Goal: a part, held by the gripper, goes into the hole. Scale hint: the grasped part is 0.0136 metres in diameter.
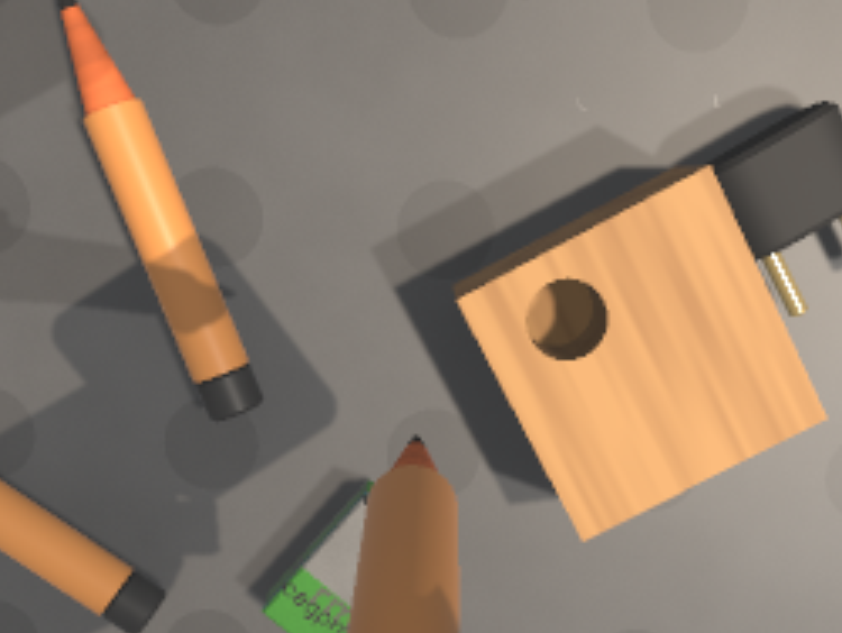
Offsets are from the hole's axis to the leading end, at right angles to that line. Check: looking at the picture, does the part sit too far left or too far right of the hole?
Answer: Too far left

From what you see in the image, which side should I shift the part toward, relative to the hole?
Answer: The right

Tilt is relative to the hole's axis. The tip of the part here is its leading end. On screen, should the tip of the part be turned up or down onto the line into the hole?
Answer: down

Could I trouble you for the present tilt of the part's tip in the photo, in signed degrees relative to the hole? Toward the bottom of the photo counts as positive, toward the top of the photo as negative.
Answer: -8°

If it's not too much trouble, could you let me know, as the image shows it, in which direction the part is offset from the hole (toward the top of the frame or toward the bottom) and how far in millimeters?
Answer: Toward the bottom of the frame, 16 mm

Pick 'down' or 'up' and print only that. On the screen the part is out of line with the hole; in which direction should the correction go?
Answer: up

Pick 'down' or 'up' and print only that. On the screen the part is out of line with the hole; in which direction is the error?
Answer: down
